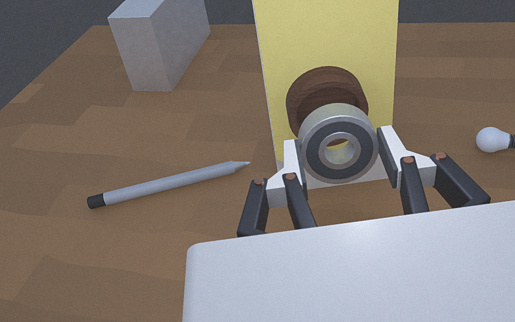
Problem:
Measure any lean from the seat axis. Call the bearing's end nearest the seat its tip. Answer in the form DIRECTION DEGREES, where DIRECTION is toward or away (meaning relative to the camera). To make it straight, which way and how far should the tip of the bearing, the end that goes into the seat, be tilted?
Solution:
toward 10
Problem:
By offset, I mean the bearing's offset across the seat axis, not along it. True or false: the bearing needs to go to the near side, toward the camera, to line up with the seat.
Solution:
False
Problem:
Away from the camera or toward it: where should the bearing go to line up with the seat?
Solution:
Away from it
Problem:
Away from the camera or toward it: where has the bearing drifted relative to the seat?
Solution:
Toward it
